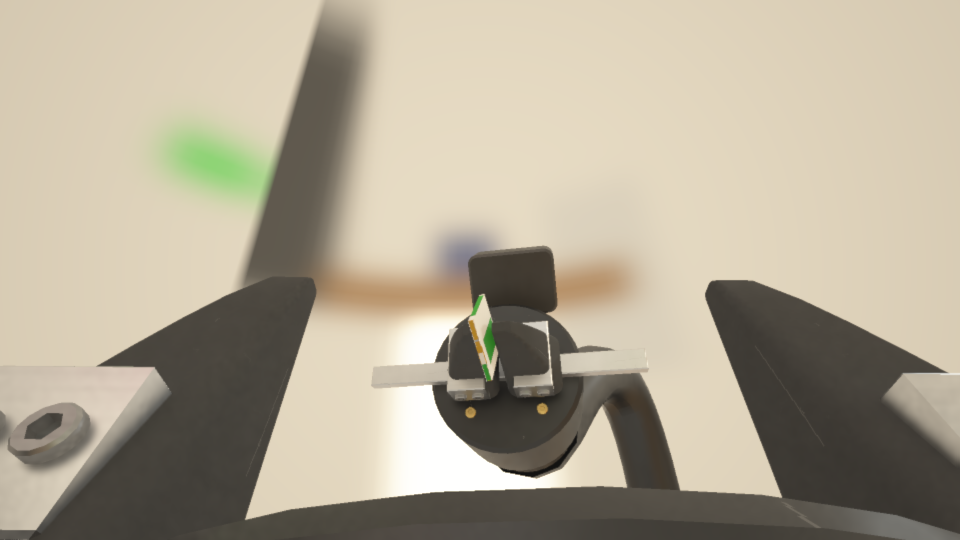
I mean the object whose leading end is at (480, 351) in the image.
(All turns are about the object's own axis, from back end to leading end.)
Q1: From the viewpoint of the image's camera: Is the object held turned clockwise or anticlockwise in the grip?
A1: anticlockwise
